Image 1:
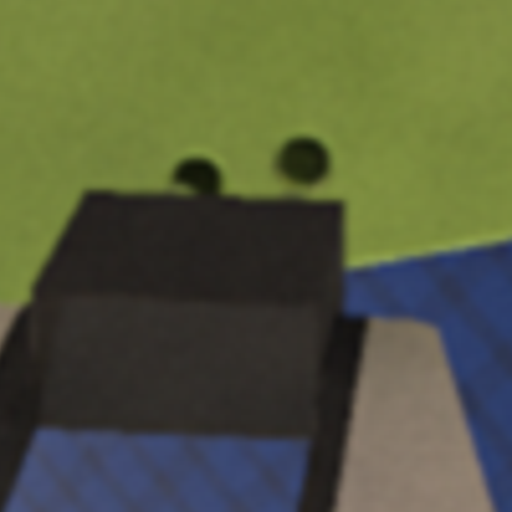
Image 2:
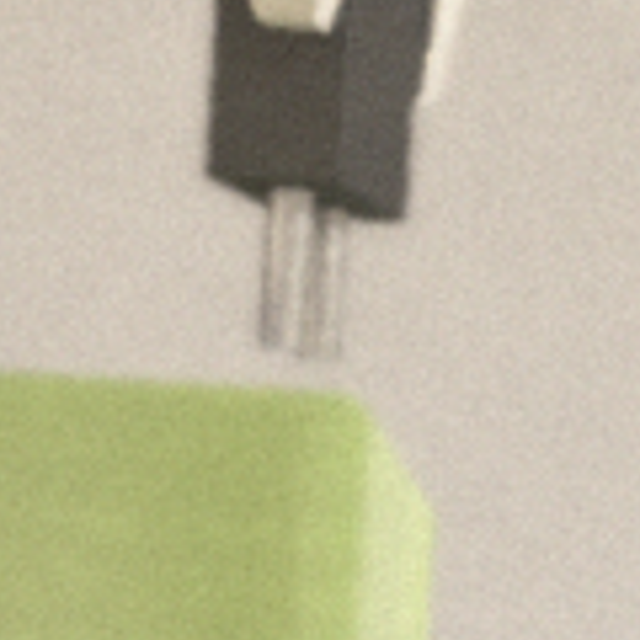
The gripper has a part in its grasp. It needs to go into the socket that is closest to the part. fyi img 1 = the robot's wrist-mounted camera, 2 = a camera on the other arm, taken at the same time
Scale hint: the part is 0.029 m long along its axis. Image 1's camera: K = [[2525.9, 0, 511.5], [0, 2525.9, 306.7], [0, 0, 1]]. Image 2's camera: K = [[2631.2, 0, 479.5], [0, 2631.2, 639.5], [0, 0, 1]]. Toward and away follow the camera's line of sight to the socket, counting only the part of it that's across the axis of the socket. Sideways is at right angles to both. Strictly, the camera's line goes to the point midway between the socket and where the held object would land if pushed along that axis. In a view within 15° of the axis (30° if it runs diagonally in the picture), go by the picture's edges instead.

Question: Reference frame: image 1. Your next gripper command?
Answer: Twist the part 13 deg counterclockwise, as seen from its tail end. Then guide it straight in.
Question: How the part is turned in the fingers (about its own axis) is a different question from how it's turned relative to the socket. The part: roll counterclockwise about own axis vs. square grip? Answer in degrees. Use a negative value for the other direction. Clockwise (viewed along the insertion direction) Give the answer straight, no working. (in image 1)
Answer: 0
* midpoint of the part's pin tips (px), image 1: (235, 207)
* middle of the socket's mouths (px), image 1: (250, 172)
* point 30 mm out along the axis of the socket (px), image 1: (194, 324)
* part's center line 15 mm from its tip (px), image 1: (207, 284)
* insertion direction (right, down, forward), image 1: [0.02, -0.36, 0.93]
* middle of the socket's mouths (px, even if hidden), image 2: (296, 485)
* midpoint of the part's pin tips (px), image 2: (300, 354)
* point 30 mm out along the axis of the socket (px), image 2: (324, 37)
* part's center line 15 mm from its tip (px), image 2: (313, 130)
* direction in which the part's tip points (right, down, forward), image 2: [-0.06, 1.00, 0.01]
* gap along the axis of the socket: 9 mm
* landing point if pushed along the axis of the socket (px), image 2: (292, 485)
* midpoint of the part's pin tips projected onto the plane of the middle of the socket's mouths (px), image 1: (250, 168)
